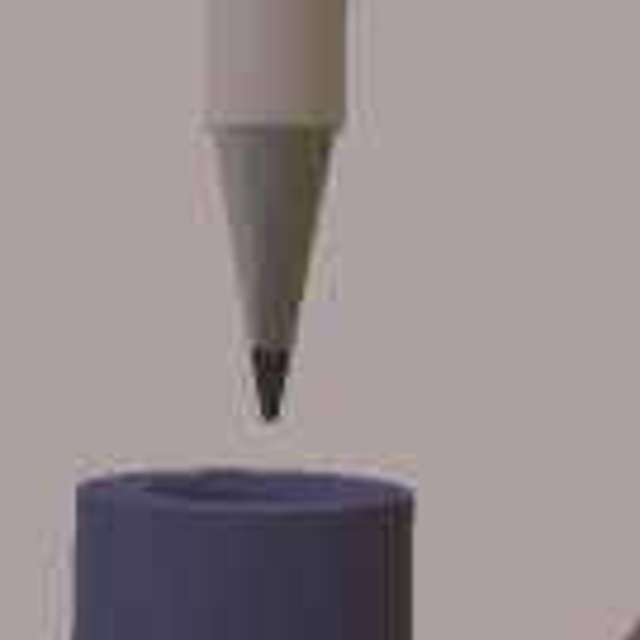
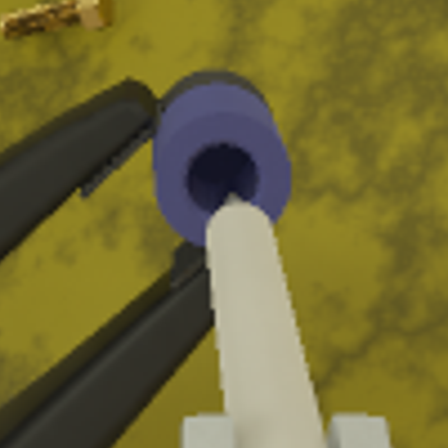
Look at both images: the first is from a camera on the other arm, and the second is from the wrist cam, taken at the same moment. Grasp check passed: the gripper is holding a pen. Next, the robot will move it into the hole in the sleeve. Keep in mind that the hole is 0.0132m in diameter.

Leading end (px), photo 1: x=270, y=422
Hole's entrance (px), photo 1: x=245, y=488
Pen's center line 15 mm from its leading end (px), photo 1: x=272, y=220
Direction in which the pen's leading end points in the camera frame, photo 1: [-0.01, 1.00, -0.07]
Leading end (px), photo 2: x=232, y=196
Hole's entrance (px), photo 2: x=223, y=182
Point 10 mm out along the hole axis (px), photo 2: x=226, y=198
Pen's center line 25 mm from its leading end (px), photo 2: x=240, y=242
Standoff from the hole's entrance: 4.8 mm
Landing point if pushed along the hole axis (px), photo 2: x=230, y=188
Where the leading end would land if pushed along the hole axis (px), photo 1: x=268, y=488
